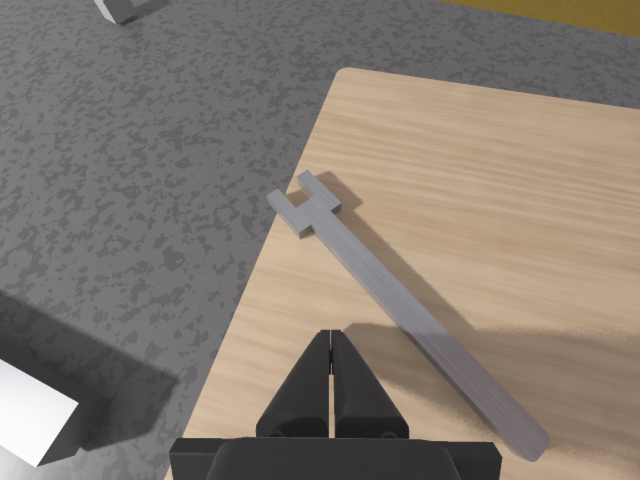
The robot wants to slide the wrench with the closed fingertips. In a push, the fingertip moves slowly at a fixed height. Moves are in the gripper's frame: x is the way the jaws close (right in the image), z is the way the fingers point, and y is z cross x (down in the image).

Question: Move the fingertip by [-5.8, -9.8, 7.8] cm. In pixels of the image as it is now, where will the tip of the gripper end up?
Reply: [255, 173]

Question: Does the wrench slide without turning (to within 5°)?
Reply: Yes

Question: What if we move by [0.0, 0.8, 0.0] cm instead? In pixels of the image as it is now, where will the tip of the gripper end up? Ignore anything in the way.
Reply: [330, 353]

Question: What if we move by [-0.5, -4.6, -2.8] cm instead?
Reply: [319, 285]
